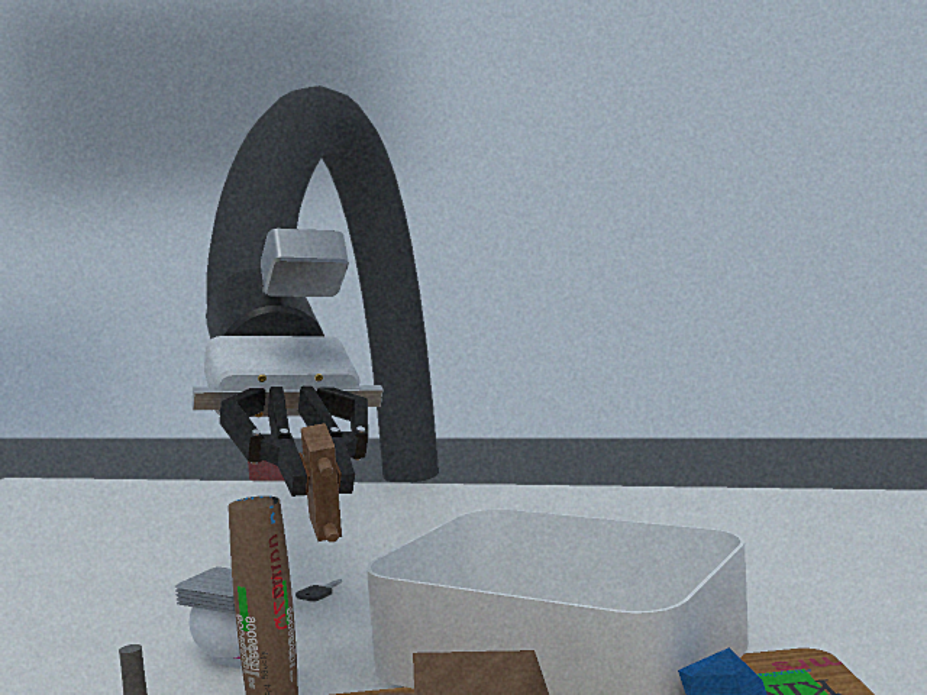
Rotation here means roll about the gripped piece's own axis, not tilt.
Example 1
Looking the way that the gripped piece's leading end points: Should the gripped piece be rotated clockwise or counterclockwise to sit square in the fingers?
counterclockwise
